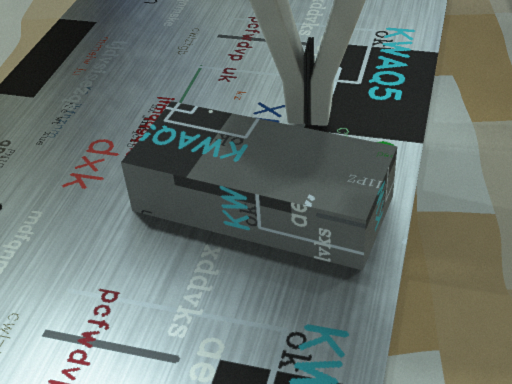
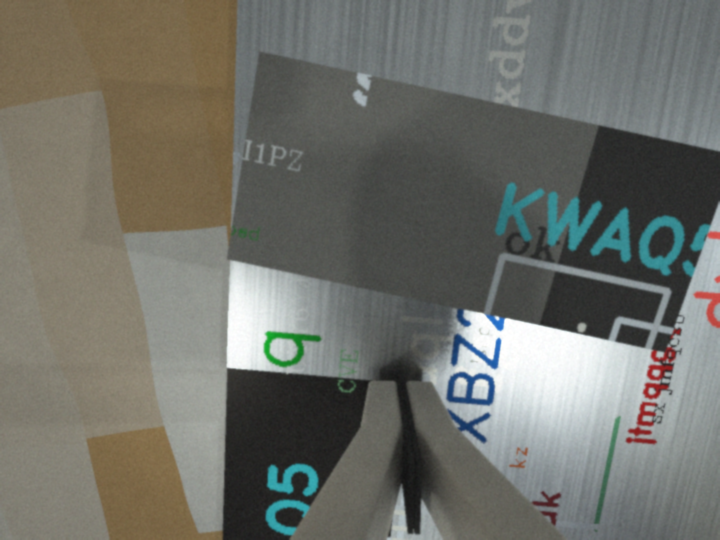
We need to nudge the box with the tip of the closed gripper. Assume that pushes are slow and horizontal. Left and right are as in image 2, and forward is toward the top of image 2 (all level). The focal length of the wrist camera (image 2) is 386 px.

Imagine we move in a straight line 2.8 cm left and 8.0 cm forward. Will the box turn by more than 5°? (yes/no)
yes

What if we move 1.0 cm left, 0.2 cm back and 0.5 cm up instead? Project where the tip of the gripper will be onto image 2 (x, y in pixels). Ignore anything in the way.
[369, 421]

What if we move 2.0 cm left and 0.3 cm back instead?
[337, 416]
